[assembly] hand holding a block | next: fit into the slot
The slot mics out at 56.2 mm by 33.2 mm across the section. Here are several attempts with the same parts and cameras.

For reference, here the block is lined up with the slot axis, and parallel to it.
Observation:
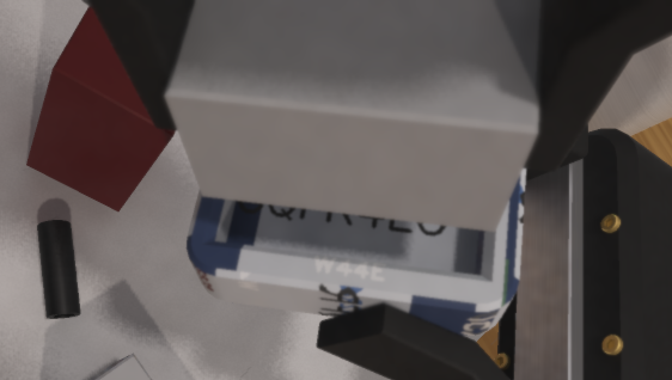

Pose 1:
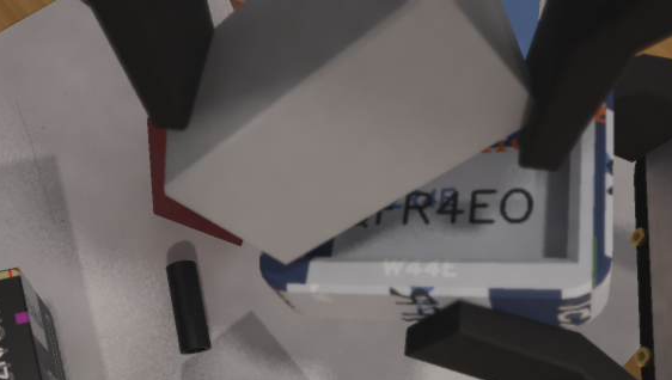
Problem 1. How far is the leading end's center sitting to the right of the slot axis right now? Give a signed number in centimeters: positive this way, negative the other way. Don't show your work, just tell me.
-0.28

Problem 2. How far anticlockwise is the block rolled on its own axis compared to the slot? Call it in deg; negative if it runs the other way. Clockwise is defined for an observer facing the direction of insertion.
18

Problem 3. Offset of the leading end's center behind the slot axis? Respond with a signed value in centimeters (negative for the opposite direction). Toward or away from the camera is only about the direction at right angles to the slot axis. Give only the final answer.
0.21

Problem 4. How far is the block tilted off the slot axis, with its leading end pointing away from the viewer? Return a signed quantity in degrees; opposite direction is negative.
-9

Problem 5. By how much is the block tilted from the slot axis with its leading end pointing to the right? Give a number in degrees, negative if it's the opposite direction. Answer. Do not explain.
20
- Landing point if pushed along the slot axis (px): [406, 178]
